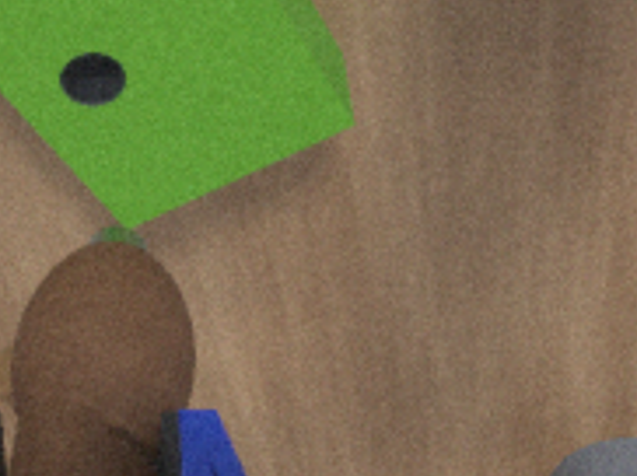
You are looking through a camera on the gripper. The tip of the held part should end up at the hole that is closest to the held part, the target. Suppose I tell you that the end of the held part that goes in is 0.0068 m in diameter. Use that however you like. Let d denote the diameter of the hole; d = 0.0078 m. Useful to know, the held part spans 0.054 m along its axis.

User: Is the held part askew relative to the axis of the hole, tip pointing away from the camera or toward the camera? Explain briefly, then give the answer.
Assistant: Tip at (118, 247)
20 mm back along its center line: (100, 386)
If it were straight, that would be at (121, 392)
The difference has a component of 5.1 px toward the camera
At about 5.69 px/mm, that's 5.1 / 5.69 = 0.9 mm
Its rear end leans asin(0.9 / 20) = 3° that way, so its tip points away from the camera
Answer: Away

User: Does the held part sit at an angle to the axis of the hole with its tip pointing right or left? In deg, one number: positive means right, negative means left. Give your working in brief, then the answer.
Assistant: Tip at (118, 247)
20 mm back along its center line: (100, 386)
If it were straight, that would be at (121, 392)
The difference has a component of 20.4 px left
At about 9.68 px/mm, that's 20.4 / 9.68 = 2.1 mm
Its rear end leans asin(2.1 / 20) = 6° that way, so its tip points right
Answer: 6

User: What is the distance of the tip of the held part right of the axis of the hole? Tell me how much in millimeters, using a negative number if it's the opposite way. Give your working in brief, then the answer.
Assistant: Tip at (118, 247), hole at (93, 79)
Gap along the axis ≈ 28.3 mm
Pushed straight in, it lands at (114, 77)
Its miss has a component of 21.4 px right
Scale that way ≈ 8.02 px/mm
Offset = 21.4 / 8.02 = 2.7 mm
Answer: 2.7

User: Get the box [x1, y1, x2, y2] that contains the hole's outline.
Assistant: [62, 54, 123, 104]

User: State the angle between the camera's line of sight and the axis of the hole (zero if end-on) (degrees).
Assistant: 40°

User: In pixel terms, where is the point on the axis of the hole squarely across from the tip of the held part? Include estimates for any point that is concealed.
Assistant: (94, 249)
